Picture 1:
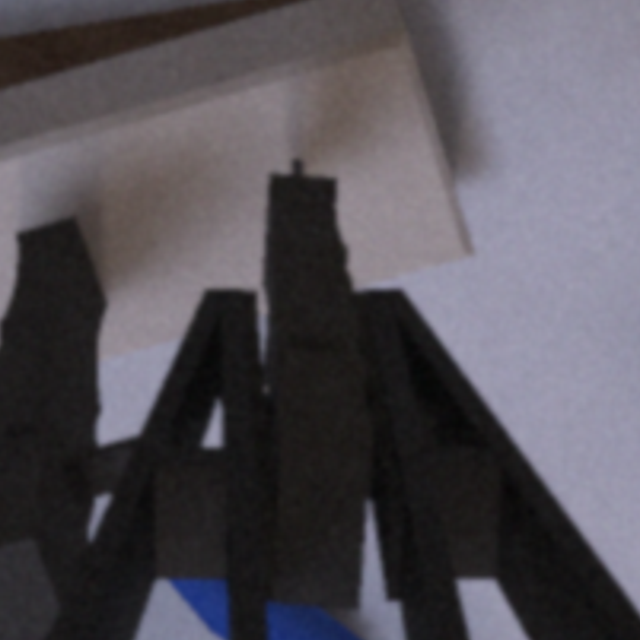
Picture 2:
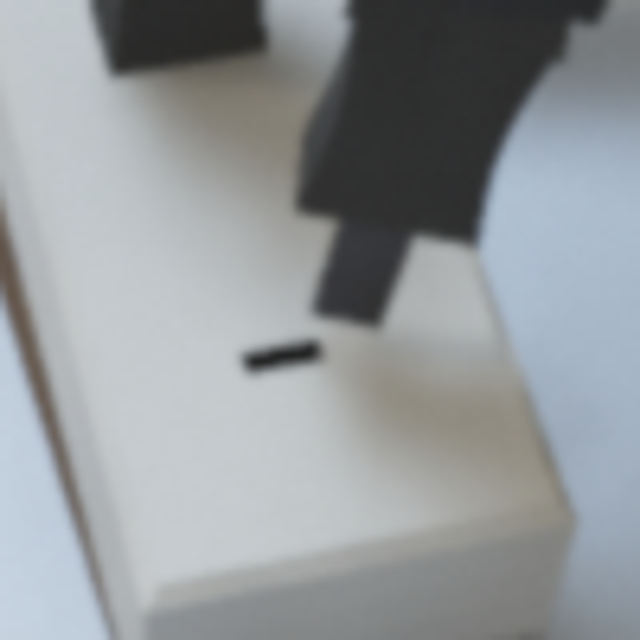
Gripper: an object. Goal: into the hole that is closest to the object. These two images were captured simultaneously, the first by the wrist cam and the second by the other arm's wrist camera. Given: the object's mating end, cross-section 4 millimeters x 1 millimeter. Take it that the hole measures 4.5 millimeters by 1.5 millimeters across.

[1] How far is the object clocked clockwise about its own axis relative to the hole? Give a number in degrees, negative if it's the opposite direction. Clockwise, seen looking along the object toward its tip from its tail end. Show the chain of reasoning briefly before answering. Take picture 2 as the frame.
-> Across its tip, its midline runs from x=309, y=309 to x=381, y=322
Matched to the hole, that would run from x=310, y=320 to x=380, y=312
So it's rolled about 21° clockwise
Answer: 21
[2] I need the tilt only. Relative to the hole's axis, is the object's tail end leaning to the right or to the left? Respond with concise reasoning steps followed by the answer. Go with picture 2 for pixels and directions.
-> Tip at x=345, y=316
20 mm back along its center line: x=429, y=77
If it were straight, that would be at x=378, y=85
The difference has a component of 49.6 px to the right
At about 20.62 px/mm, that's 49.6 / 20.62 = 2.4 mm
Its tail end leans asin(2.4 / 20) = 7° that way, so its tip points to the left
Answer: right
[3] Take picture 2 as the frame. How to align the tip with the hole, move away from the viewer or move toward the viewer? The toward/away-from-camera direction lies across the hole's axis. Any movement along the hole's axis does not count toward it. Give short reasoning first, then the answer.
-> Picture 2: tip at x=345, y=316, hole at x=282, y=356
Picture 1: tip at x=296, y=179, hole at x=308, y=198
Let g be the gap along the axis, d the offset away from picture 2's camera, and s the offset to the right in picture 2
s ≈ 3.1 mm
In picture 2 it looks 2.6 mm out along the axis: 0.55 g + 0.83 d - 0.02 s = 2.6
In picture 1 it looks -0.8 mm across the axis (right is positive): -0.98 d + 0.21 s = -0.8
Solving: g = 2.6 mm, d = 1.5 mm
Answer: toward
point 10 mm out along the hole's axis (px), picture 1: x=316, y=257
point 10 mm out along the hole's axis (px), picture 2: x=294, y=250
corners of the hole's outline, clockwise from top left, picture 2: x=239, y=352, x=318, y=337, x=326, y=360, x=246, y=376
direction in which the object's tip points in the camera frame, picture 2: [-0.21, 0.59, 0.78]
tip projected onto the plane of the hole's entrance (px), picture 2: x=342, y=341
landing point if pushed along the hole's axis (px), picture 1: x=294, y=166
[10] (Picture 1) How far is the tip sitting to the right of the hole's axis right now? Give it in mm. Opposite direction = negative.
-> -0.8
